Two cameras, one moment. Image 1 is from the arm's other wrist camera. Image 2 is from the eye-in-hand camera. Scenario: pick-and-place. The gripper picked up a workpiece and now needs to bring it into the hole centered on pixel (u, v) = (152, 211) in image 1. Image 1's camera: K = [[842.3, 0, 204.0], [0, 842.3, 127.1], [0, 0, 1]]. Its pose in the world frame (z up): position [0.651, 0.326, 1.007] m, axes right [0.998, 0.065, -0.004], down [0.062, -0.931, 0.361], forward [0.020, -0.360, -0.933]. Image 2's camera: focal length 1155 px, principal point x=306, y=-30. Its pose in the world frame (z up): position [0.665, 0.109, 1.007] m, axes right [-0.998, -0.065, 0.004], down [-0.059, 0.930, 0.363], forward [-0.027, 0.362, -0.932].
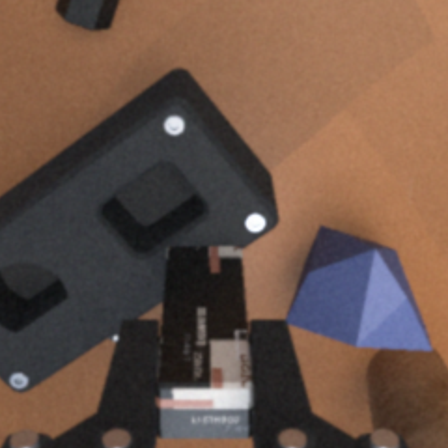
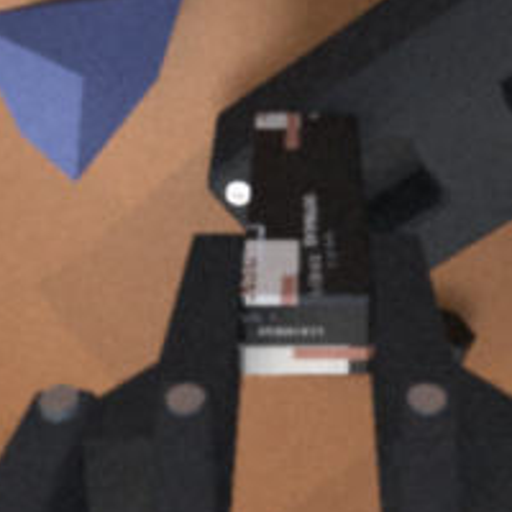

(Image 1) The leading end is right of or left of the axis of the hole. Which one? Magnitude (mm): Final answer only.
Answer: right, 14.0 mm

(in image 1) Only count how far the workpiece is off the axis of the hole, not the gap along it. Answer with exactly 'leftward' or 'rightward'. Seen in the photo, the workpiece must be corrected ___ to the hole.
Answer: leftward

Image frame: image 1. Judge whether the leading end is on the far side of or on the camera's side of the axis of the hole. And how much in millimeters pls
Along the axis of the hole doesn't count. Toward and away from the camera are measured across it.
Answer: far side, 13.3 mm

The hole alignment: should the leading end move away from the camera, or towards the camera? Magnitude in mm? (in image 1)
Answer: towards, 13.3 mm

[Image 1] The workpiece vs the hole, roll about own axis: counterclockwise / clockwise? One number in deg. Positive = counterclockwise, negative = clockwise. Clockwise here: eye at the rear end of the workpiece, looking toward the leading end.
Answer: -37

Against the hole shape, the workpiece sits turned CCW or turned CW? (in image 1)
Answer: CW
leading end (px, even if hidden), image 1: x=204, y=268
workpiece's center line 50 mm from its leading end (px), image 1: x=204, y=398
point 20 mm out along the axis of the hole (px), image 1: x=147, y=251
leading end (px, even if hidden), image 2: x=306, y=144
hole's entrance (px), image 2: x=374, y=199
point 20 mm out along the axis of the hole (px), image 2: x=380, y=262
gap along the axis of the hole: 3.5 mm
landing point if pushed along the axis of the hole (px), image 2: x=306, y=134
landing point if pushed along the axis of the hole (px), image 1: x=204, y=261
